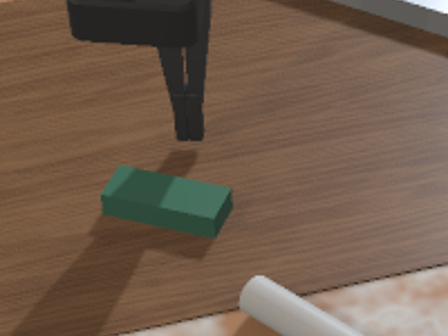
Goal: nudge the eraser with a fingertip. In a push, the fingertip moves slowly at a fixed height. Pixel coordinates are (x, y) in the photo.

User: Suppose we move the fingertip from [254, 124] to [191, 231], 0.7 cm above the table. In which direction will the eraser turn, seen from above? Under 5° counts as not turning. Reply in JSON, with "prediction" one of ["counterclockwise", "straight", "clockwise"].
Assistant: {"prediction": "clockwise"}
